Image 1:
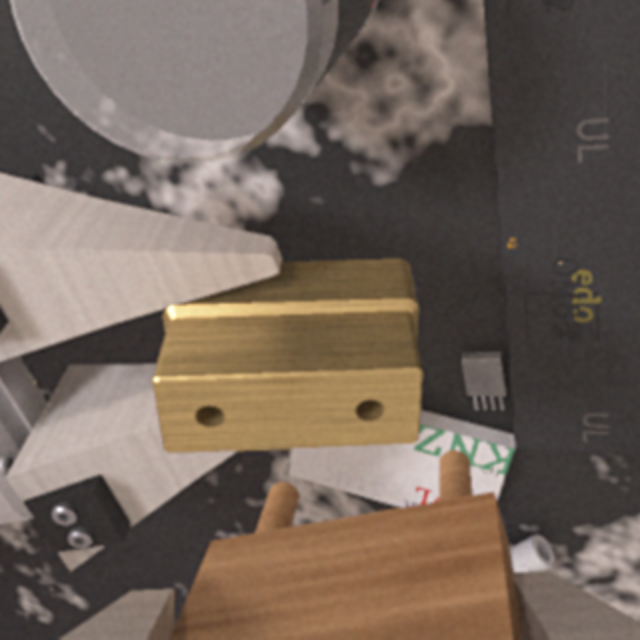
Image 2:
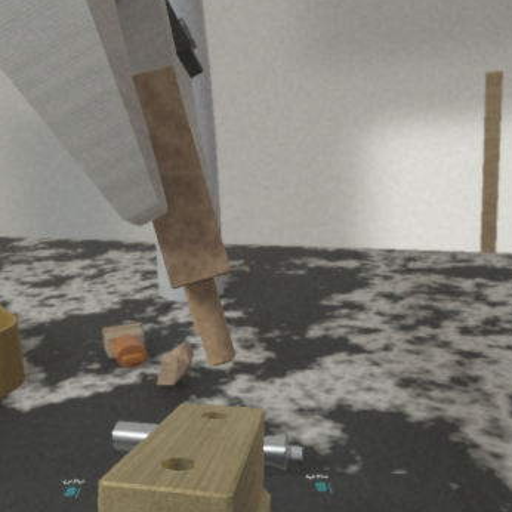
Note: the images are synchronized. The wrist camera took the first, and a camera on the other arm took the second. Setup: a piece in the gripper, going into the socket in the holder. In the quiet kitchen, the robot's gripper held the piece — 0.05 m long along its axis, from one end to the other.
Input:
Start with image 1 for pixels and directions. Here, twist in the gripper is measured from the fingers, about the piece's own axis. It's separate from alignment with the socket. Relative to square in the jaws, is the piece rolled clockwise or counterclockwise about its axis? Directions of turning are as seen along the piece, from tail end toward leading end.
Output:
Counterclockwise
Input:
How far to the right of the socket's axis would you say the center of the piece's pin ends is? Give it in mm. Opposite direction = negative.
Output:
13.2
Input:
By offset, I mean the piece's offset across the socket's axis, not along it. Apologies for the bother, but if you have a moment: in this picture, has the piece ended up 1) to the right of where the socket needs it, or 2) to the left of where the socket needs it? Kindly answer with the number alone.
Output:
1
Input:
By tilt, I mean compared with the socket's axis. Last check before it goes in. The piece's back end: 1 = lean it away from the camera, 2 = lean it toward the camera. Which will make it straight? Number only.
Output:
1
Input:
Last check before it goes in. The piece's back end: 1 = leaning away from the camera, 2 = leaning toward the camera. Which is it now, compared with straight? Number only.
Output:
2
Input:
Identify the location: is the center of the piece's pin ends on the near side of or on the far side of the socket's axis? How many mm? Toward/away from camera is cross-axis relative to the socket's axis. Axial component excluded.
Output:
0.2 mm to the near side
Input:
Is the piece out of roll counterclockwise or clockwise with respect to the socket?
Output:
Counterclockwise
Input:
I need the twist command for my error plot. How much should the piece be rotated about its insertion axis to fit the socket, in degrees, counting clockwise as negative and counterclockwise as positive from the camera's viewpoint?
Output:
-16.1°
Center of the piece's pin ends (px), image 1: [368, 477]
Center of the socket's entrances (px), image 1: [290, 413]
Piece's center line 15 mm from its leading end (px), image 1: [358, 544]
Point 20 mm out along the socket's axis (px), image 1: [285, 512]
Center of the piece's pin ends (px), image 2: [214, 345]
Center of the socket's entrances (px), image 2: [199, 436]
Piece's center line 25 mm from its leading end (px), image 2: [180, 227]
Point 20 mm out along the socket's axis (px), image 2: [201, 322]
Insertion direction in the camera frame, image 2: [-0.02, 1.00, -0.07]
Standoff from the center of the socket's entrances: 14.4 mm
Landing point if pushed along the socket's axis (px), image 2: [213, 417]
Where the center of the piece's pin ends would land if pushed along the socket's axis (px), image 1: [363, 410]
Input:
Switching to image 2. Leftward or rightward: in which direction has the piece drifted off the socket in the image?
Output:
Rightward
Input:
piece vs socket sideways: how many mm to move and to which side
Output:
2.5 mm, left
